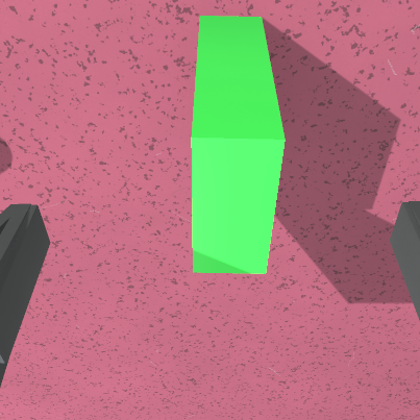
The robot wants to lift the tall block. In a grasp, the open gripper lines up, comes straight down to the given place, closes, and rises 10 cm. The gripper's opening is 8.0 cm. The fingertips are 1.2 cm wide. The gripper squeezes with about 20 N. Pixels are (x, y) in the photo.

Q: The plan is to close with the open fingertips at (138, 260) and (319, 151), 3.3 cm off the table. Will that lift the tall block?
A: No
